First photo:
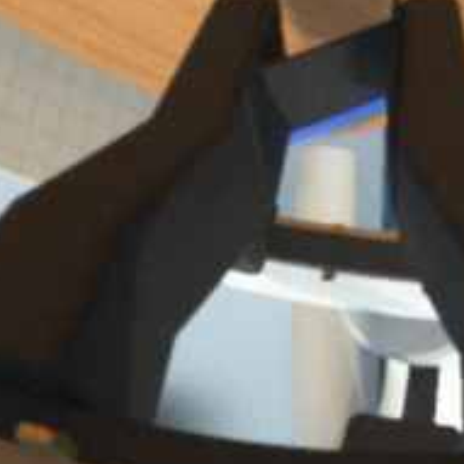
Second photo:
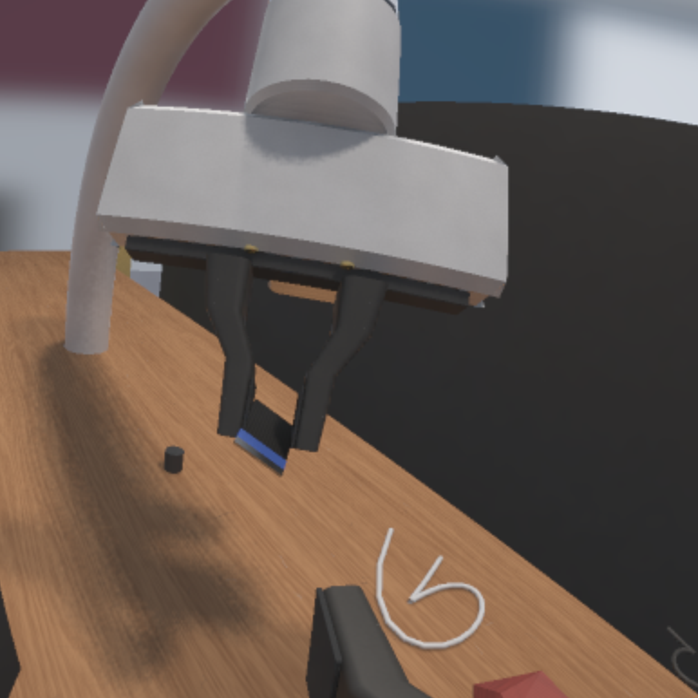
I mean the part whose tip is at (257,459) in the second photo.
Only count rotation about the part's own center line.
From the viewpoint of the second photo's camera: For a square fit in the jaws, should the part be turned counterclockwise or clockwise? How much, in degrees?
27 degrees counterclockwise
